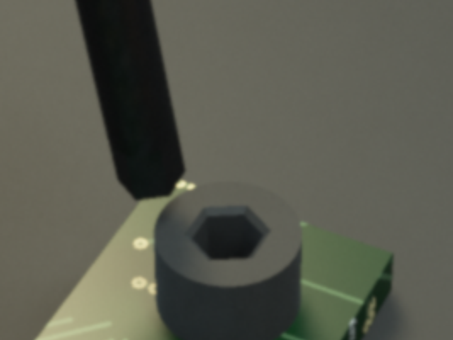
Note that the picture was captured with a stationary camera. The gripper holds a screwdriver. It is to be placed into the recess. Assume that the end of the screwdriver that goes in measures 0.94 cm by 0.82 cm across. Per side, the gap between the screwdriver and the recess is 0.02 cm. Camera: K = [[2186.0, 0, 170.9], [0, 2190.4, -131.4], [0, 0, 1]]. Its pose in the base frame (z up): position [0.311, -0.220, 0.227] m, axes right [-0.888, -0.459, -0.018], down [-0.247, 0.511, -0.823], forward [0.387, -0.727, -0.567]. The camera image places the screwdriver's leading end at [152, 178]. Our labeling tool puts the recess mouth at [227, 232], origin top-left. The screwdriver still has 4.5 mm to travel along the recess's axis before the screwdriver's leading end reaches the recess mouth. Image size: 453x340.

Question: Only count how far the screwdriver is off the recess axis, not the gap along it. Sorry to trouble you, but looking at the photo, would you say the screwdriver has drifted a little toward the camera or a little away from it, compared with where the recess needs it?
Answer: away
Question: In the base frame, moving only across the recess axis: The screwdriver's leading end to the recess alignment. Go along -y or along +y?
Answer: +y
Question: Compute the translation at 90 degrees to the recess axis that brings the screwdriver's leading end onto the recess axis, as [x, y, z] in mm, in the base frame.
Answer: [-11.7, 0.7, 0.0]
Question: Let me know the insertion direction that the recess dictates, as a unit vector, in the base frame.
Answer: [0.00, 0.00, -1.00]
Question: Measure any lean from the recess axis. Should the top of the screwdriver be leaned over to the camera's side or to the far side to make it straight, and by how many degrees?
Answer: To the far side, 7 degrees.
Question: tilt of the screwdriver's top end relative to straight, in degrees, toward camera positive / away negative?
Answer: +7°
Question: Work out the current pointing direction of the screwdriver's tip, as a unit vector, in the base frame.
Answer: [-0.05, -0.16, -0.99]
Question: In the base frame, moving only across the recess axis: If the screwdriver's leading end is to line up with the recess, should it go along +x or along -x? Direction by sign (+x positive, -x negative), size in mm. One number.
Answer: -11.7
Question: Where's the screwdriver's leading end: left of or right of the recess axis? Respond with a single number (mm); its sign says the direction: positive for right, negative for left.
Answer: -10.1
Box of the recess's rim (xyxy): [193, 209, 262, 255]
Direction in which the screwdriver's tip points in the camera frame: [0.14, 0.74, 0.66]
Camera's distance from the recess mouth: 29.8 cm
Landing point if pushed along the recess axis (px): [152, 202]
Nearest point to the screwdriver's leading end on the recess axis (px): [227, 207]
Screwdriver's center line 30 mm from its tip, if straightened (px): [146, 3]
